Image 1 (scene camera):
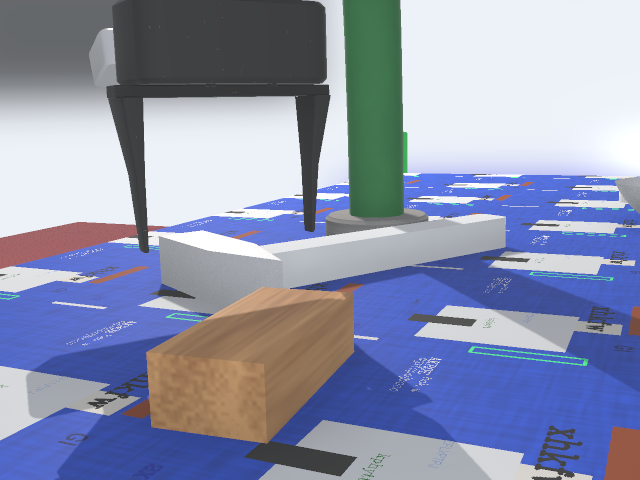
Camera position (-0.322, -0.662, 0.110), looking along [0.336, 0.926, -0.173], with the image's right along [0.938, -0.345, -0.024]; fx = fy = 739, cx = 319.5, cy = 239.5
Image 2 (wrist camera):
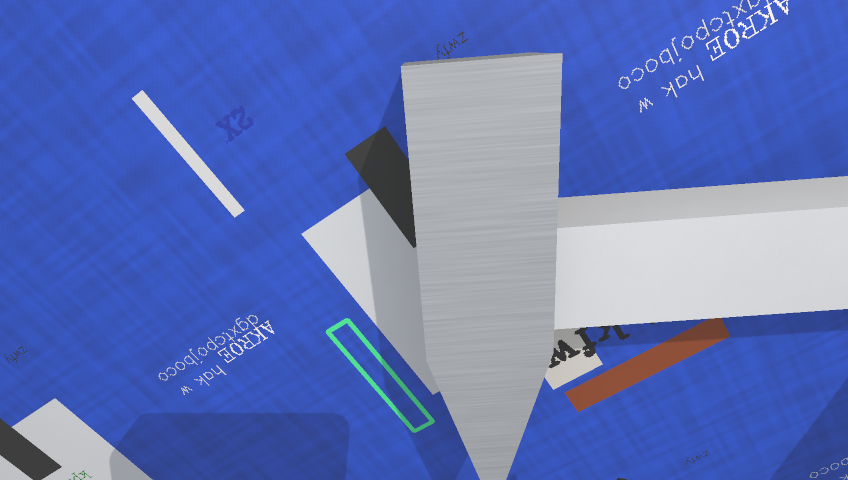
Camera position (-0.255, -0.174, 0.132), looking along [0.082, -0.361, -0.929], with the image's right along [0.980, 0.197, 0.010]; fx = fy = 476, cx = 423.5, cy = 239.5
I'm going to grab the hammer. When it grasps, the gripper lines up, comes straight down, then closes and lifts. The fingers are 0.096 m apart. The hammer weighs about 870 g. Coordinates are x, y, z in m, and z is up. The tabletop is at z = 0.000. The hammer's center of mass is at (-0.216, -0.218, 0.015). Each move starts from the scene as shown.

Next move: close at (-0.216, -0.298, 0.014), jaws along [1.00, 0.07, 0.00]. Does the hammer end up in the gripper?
No.

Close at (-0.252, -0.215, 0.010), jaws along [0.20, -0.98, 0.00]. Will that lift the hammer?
No
